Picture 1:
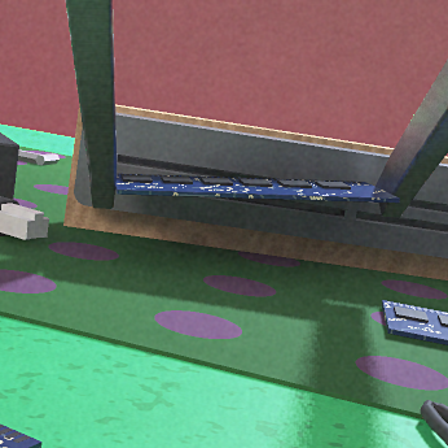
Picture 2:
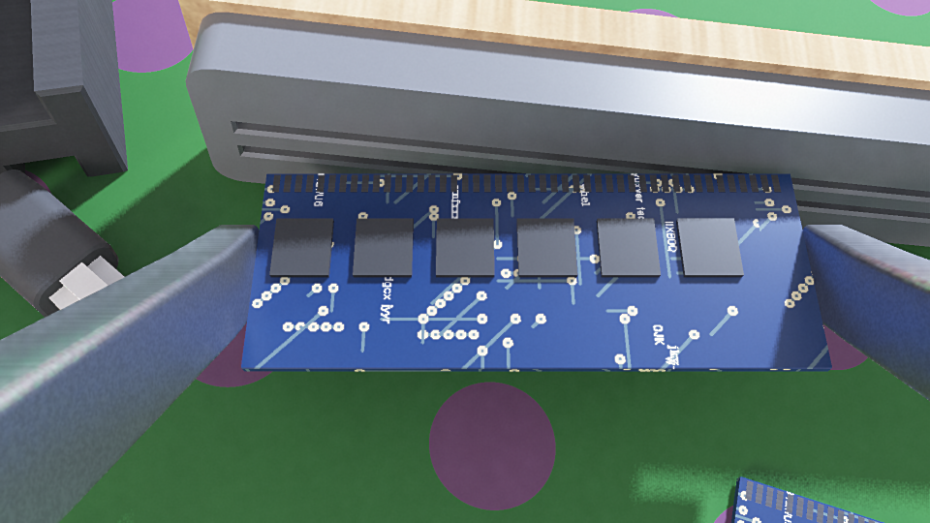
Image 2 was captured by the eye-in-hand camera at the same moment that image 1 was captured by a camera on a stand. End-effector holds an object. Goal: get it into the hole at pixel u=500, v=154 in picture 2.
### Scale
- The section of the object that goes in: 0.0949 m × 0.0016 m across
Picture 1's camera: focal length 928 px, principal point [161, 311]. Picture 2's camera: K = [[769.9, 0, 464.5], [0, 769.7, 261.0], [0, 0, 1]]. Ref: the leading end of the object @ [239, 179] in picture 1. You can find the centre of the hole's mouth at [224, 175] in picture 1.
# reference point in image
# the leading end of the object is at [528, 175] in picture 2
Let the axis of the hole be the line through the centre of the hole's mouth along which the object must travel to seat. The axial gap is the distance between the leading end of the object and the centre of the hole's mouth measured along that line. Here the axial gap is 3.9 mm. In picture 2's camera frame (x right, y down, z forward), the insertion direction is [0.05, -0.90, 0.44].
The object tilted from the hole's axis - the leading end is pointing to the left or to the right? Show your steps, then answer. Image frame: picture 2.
Leading end at [528, 175]
30 mm back along its center line: [534, 329]
If it were straight, that would be at [526, 329]
The difference has a component of 8.3 px to the right
At about 6.07 px/mm, that's 8.3 / 6.07 = 1.4 mm
Its tail end leans asin(1.4 / 30) = 3° that way, so its leading end points to the left
Final answer: Left
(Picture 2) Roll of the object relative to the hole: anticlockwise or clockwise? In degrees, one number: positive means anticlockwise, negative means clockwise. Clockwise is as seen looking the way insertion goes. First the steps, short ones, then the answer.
Across its leading end, its midline runs from [281, 175] to [775, 175]
Matched to the hole, that would run from [276, 160] to [764, 189]
So it's rolled about 6° anticlockwise
Final answer: 6
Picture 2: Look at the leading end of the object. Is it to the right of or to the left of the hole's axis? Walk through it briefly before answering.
Leading end at [528, 175], hole at [500, 154]
Gap along the axis ≈ 3.9 mm
Pushed straight in, it lands at [528, 157]
Its miss has a component of 28.0 px to the right
Scale that way ≈ 5.44 px/mm
Offset = 28.0 / 5.44 = 5.1 mm
Final answer: Right
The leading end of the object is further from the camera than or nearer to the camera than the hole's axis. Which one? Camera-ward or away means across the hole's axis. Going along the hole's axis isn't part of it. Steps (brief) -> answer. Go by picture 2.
Leading end at [528, 175], hole at [500, 154]
Gap along the axis ≈ 3.9 mm
Pushed straight in, it lands at [528, 157]
Its miss has a component of 3.0 px further from the camera
Scale that way ≈ 3.07 px/mm
Offset = 3.0 / 3.07 = 1.0 mm
Final answer: Further
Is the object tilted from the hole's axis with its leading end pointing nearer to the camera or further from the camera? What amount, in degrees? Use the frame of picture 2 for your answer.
0°
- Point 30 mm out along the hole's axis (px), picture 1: [236, 187]
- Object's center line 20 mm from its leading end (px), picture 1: [250, 188]
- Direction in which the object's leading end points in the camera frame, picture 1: [-0.11, -0.28, 0.95]
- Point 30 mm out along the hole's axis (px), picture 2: [495, 304]
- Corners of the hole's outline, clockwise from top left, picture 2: [244, 124], [745, 175], [740, 181], [246, 132]
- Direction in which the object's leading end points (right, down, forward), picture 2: [0.00, -0.90, 0.44]
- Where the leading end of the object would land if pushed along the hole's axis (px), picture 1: [238, 178]
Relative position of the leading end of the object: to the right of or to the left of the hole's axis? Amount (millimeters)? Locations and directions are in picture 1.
5.1 mm right
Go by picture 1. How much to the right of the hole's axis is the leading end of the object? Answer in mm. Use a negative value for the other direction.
5.1
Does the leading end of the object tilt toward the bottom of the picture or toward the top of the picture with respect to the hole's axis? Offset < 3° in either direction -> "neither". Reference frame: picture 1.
neither
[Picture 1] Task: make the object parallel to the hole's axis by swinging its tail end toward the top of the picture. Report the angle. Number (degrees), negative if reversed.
0
